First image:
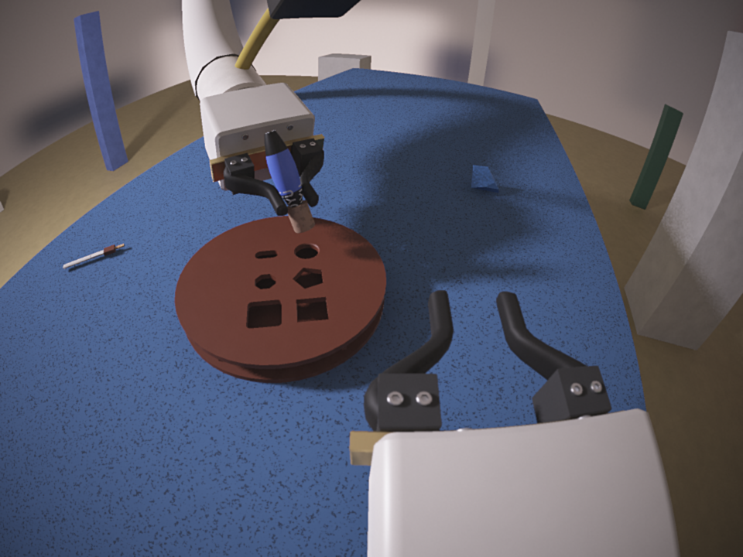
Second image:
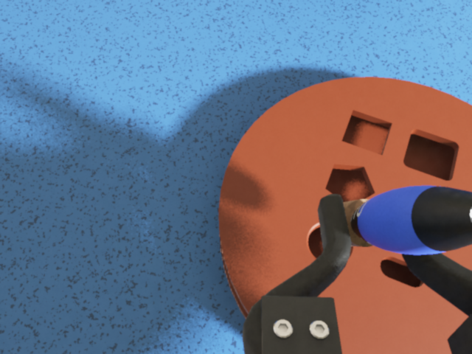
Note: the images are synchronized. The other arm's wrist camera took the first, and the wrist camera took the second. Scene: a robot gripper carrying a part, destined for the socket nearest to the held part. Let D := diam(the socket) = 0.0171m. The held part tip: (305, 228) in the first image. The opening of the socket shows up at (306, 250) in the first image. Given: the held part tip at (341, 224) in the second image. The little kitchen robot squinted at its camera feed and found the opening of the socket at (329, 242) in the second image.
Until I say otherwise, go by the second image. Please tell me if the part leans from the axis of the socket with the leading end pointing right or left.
Left
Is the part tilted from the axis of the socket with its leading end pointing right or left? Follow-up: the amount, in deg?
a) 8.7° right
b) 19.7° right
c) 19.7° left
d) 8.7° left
d
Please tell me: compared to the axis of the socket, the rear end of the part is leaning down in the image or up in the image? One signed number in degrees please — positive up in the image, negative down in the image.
-19.4
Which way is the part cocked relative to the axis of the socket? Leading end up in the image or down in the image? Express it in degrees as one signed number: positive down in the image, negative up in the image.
-19.4
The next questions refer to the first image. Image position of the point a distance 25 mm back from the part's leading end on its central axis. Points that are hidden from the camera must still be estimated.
(292, 194)
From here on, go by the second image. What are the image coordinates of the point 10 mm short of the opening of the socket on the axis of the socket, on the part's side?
(335, 234)
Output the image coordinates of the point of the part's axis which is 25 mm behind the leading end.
(376, 222)
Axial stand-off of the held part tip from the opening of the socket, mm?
19.8 mm
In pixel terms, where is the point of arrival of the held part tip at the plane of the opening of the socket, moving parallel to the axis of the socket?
(329, 242)
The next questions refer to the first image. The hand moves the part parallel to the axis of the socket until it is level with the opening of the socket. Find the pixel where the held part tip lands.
(306, 251)
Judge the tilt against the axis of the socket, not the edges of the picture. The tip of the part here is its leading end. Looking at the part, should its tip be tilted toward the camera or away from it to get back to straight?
away
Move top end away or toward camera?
toward
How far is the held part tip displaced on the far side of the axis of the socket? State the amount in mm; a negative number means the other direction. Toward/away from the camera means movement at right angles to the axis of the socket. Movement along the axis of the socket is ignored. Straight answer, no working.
-0.3
